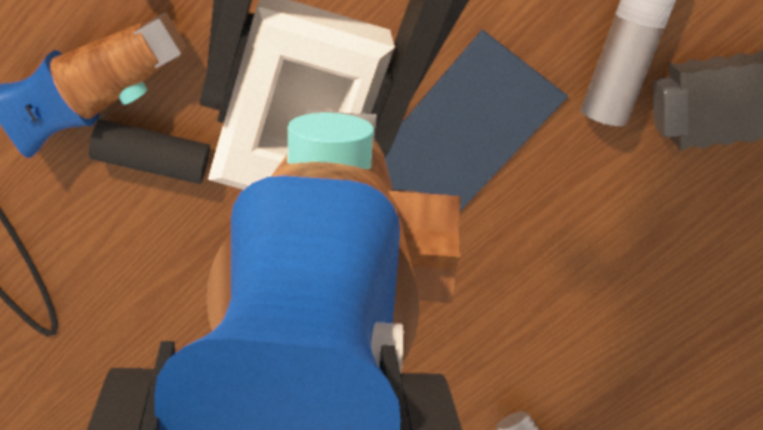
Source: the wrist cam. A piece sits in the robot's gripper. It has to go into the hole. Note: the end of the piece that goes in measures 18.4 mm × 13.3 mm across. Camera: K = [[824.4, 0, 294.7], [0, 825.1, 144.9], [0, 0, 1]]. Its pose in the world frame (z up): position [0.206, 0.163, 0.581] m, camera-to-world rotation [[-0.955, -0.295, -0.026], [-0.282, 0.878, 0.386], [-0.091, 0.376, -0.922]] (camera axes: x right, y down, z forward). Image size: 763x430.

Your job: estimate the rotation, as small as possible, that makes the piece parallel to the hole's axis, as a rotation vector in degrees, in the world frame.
[0, -5, 0]
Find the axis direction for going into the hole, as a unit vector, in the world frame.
[0.05, 0.01, -1.00]
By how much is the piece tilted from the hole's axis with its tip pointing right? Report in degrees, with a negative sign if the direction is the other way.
5
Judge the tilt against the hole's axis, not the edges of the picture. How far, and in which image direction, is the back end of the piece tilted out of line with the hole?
5° to the left
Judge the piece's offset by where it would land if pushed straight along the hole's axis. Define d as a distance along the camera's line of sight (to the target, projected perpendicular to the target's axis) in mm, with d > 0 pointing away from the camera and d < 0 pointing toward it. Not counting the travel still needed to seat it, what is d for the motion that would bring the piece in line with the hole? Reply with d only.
-6
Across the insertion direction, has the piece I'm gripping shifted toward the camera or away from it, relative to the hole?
It has shifted away from the camera.
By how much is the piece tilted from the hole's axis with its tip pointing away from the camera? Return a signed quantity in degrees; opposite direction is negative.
1
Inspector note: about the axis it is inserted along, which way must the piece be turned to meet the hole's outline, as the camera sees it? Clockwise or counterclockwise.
clockwise
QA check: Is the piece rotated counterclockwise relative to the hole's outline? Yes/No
Yes
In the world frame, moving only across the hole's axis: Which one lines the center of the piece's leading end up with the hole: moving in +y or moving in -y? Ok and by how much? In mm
4 mm -y
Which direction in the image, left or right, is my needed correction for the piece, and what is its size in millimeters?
Left, 7 mm
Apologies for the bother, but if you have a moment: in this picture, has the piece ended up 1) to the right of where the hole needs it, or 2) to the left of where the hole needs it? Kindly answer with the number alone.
1
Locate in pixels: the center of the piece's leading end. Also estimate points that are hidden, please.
(339, 155)
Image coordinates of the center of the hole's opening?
(304, 116)
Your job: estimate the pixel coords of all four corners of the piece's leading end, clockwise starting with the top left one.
(309, 110), (374, 115), (368, 197), (306, 193)
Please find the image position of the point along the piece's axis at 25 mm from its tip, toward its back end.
(329, 209)
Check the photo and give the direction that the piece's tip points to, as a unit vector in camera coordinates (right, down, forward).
[0.12, -0.35, 0.93]
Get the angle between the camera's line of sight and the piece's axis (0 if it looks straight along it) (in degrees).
22
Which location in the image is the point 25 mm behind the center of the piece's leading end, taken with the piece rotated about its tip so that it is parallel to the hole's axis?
(341, 212)
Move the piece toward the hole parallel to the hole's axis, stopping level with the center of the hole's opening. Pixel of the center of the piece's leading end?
(339, 143)
